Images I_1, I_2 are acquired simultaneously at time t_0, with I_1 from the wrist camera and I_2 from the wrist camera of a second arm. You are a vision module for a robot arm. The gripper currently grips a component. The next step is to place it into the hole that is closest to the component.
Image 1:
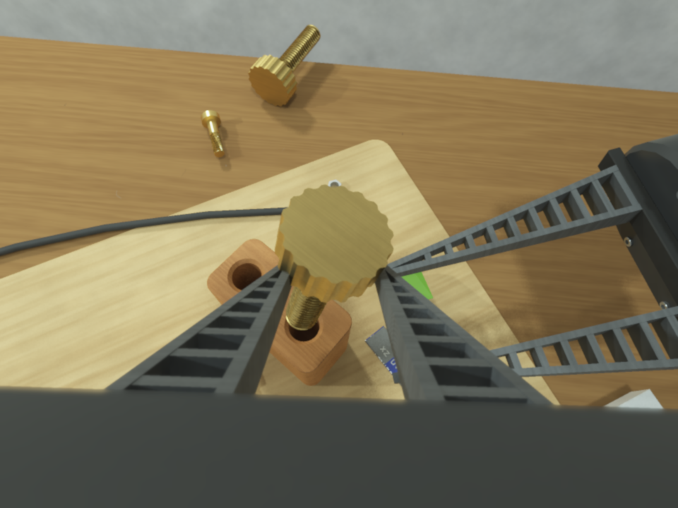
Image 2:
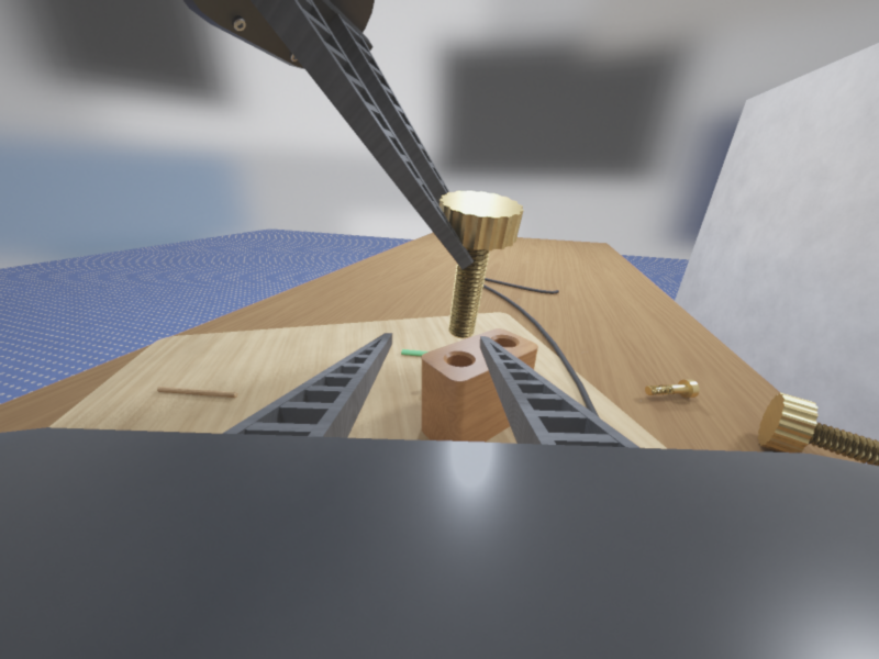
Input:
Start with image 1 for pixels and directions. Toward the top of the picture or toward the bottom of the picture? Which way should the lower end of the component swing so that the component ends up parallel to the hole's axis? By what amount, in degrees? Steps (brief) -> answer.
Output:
Lower end at [301, 315]
50 mm back along its center line: [322, 266]
If it were straight, that would be at [293, 278]
The difference has a component of 13.2 px toward the top of the picture
At about 2.49 px/mm, that's 13.2 / 2.49 = 5.3 mm
Its back end leans asin(5.3 / 50) = 6° that way, so its lower end points toward the bottom of the picture
=> Up, 6°
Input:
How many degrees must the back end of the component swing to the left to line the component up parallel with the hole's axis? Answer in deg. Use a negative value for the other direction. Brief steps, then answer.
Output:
Lower end at [301, 315]
50 mm back along its center line: [322, 266]
If it were straight, that would be at [293, 278]
The difference has a component of 28.7 px to the right
At about 2.68 px/mm, that's 28.7 / 2.68 = 10.7 mm
Its back end leans asin(10.7 / 50) = 12° that way, so its lower end points to the left
=> 12
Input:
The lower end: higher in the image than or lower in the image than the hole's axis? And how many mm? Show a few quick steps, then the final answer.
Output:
Lower end at [301, 315], hole at [303, 325]
Gap along the axis ≈ 19.2 mm
Pushed straight in, it lands at [303, 325]
Its miss has a component of 0.0 px toward the bottom of the picture
Scale that way ≈ 1.88 px/mm
Offset = 0.0 / 1.88 = 0.0 mm
=> 0.0 mm
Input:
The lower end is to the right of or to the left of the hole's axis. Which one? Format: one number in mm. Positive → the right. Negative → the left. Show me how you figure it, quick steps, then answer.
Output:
Lower end at [301, 315], hole at [303, 325]
Gap along the axis ≈ 19.2 mm
Pushed straight in, it lands at [303, 325]
Its miss has a component of 0.0 px to the right
Scale that way ≈ 1.91 px/mm
Offset = 0.0 / 1.91 = 0.0 mm
=> 0.0
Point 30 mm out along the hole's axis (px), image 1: [300, 308]
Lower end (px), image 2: [461, 331]
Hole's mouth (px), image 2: [459, 358]
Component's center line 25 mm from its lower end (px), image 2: [466, 296]
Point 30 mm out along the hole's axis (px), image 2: [462, 314]
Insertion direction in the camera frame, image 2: [-0.02, 0.91, 0.42]
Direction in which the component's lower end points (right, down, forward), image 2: [-0.08, 0.78, 0.62]
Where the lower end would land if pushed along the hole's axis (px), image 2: [459, 358]
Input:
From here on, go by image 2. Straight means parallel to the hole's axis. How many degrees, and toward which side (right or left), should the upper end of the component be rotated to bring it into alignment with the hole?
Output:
5° to the left
